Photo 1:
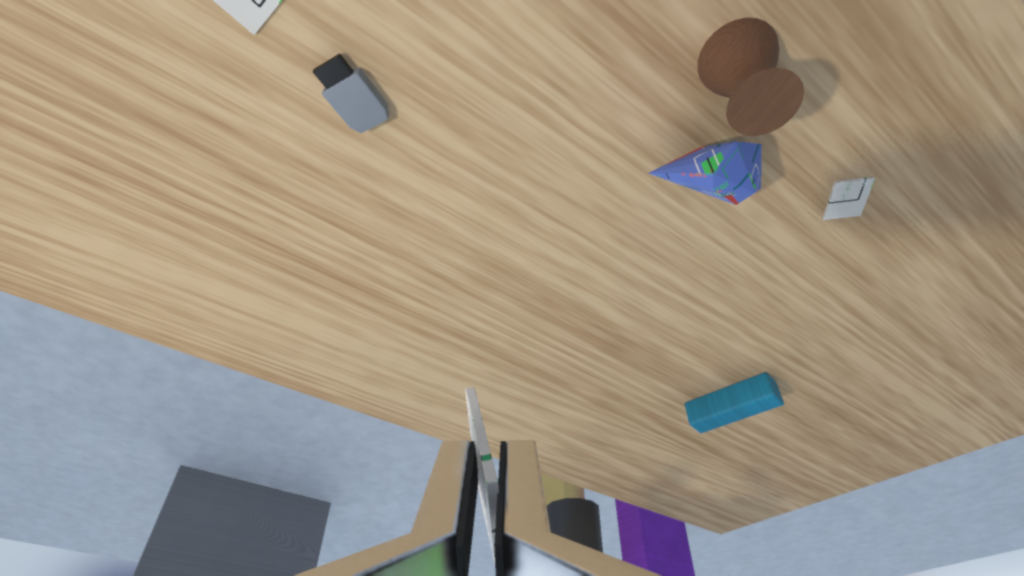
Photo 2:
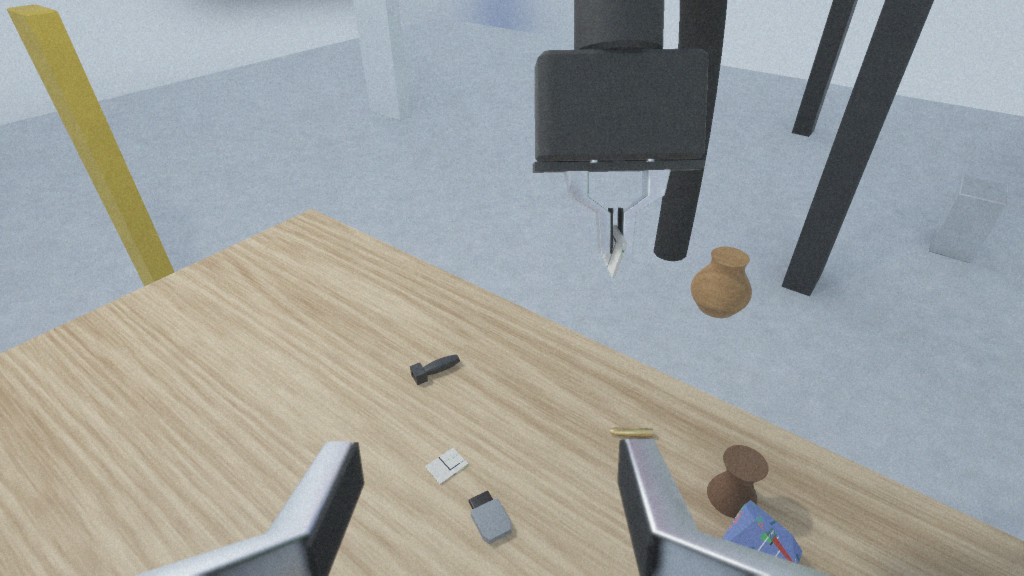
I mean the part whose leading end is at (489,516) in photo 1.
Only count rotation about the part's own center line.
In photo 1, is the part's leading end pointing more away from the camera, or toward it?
Away
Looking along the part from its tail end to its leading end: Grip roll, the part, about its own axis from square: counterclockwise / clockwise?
Counterclockwise
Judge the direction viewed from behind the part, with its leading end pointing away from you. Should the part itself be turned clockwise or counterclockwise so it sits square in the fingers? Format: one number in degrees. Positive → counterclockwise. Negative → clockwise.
-14
